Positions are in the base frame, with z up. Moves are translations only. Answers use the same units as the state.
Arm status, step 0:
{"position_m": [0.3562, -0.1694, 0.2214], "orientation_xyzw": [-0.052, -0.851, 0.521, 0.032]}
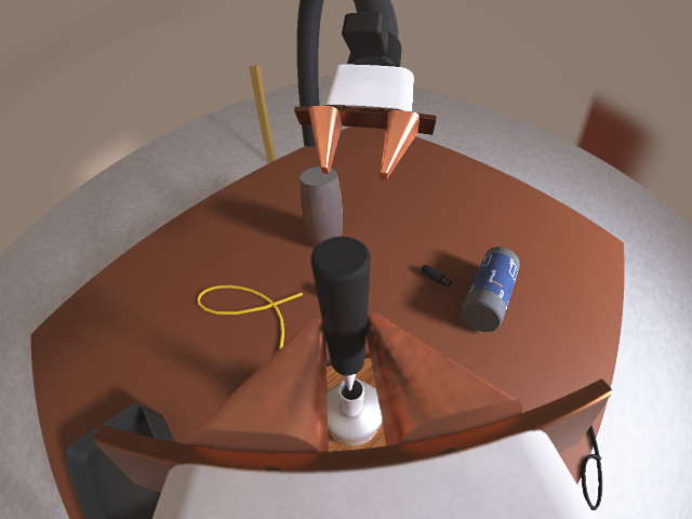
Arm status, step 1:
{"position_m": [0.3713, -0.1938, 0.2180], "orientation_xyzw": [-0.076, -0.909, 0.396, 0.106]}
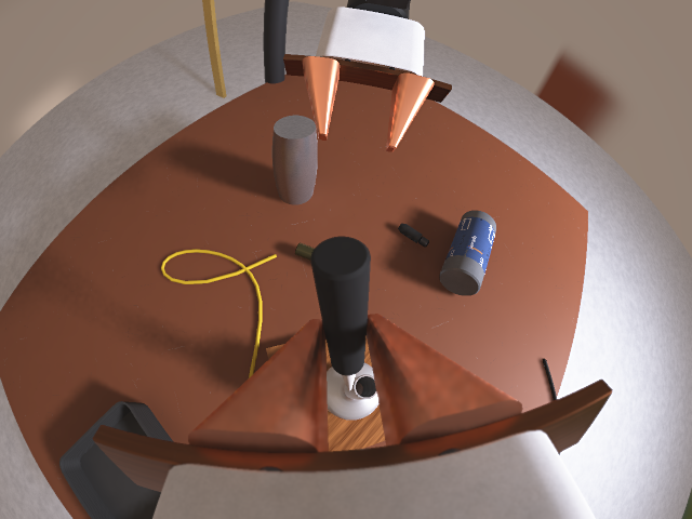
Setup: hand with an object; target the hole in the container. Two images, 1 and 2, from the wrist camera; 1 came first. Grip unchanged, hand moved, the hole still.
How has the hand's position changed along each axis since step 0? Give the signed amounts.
[0.0151, -0.0244, -0.0034]
